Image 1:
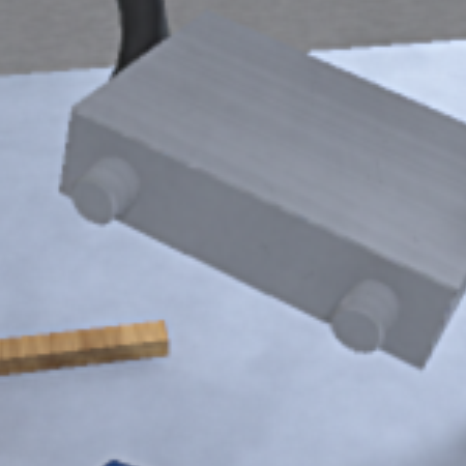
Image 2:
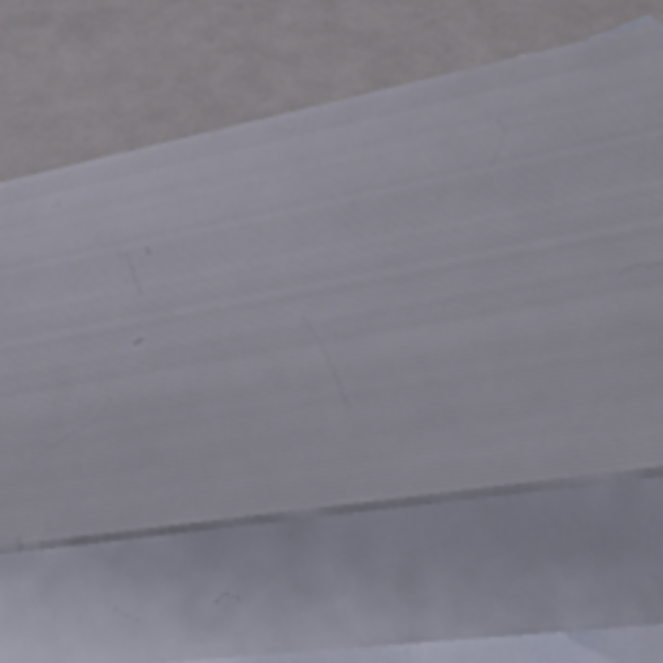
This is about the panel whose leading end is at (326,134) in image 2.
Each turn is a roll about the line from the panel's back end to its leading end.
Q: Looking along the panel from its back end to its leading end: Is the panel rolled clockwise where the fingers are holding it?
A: no
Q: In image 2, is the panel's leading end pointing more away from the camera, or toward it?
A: away
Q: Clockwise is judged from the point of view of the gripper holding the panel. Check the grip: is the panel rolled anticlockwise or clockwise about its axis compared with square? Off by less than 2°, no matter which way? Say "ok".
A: anticlockwise
